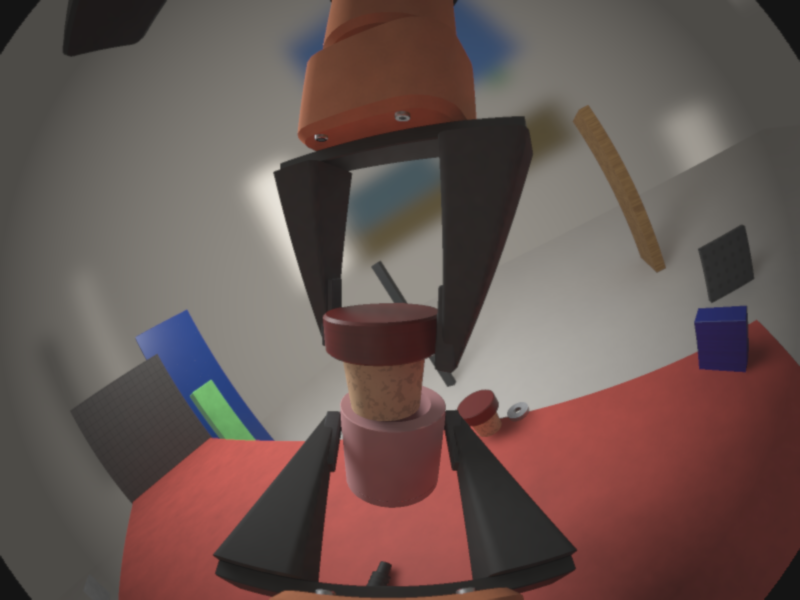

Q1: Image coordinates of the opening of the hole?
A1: [393, 402]

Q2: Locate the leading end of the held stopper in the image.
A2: [385, 403]

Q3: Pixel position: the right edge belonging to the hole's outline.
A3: [430, 402]

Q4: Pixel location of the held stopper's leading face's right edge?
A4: [419, 402]

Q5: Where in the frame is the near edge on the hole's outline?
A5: [393, 422]

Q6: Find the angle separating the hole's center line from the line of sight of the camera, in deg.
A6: 61°

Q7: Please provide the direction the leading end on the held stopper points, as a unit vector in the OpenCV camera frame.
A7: [0.02, 0.99, 0.15]

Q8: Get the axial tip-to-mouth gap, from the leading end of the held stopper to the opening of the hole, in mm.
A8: 2 mm

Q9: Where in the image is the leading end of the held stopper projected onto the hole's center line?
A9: [393, 397]

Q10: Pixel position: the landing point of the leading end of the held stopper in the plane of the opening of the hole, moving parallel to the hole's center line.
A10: [385, 408]

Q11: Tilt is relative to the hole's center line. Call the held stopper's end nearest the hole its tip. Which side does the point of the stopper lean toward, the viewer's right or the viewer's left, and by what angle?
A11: The viewer's right, 2°

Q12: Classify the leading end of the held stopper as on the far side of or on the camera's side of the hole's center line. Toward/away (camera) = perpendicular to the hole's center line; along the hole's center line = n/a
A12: camera's side

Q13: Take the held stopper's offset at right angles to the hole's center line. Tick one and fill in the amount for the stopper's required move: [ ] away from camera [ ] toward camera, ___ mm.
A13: Away from camera, 6 mm
